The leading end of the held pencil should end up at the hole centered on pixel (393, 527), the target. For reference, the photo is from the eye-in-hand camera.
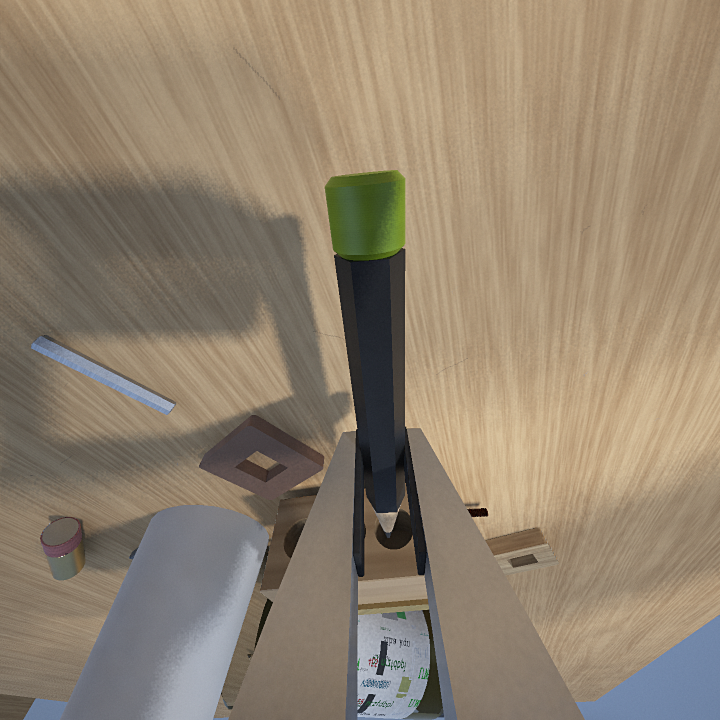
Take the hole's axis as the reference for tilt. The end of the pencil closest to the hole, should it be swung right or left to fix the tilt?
It should be swung right.
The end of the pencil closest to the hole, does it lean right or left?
It leans left.
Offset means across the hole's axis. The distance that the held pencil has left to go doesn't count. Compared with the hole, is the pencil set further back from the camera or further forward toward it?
Further forward
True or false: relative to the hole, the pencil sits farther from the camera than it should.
False
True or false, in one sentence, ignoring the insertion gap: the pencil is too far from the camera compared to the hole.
False, it is not too far from the camera.
